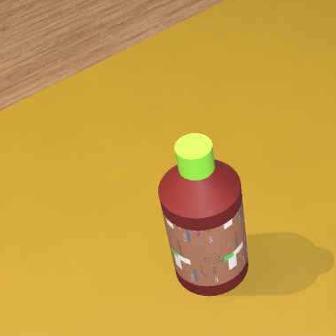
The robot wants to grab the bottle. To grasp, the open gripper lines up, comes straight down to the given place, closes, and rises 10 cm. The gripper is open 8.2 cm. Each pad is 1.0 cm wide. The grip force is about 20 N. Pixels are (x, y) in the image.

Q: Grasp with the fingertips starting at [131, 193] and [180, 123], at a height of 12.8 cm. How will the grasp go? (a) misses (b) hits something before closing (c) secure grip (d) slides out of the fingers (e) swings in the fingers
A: a
